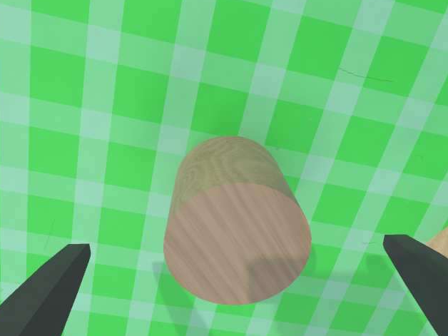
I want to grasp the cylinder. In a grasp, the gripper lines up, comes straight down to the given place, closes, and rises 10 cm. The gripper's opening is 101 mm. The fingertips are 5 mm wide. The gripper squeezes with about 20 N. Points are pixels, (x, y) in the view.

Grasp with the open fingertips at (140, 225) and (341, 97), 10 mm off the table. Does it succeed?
Yes
